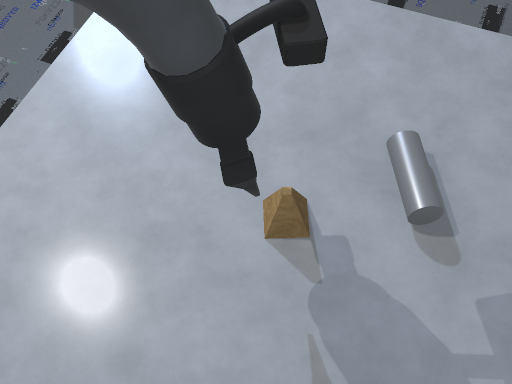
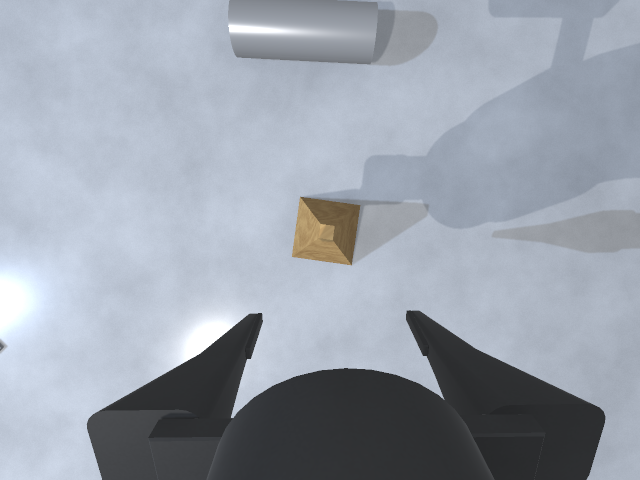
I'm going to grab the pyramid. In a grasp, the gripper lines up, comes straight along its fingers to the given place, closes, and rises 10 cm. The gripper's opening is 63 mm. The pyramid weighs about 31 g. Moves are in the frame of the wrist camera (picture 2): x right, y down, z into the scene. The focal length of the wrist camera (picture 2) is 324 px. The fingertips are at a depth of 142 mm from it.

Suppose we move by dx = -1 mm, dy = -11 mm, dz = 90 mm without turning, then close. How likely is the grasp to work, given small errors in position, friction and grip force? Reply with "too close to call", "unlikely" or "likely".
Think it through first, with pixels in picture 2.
Open fingertips: (283, 272) and (370, 270)
Their height above the table: 25 mm
Way in: clear.
Between the pads: nothing. They close 11 mm to the side of it.
Answer: unlikely

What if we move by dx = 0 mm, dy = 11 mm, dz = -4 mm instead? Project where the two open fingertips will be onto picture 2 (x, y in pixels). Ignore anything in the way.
(260, 345) and (408, 343)

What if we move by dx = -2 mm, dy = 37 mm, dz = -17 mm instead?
(250, 421) and (412, 418)
